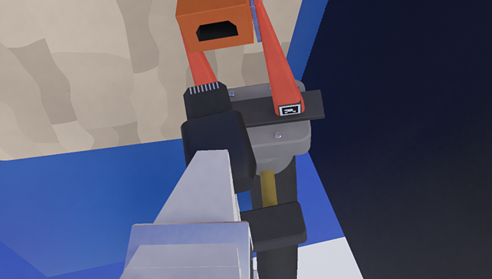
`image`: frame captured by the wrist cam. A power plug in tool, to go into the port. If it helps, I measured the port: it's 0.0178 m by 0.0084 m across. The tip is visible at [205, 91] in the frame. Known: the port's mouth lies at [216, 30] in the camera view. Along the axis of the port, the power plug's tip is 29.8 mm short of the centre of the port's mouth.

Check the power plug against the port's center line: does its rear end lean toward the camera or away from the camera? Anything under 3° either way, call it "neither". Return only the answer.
Toward
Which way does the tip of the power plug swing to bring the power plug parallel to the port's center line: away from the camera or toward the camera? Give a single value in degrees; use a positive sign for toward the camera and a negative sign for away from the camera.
5
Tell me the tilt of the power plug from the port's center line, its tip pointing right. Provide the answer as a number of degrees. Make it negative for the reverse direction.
-11
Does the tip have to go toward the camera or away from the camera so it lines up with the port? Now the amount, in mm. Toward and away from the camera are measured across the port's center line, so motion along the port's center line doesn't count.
Toward, 5.4 mm
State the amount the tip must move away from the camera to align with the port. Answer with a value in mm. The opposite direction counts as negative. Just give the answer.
-5.4
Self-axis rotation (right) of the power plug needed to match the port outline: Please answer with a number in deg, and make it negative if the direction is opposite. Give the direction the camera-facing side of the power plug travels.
-6
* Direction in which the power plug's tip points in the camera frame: [-0.22, -0.77, 0.60]
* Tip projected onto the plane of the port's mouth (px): [207, 40]
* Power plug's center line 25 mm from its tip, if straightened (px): [202, 144]
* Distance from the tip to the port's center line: 6.5 mm
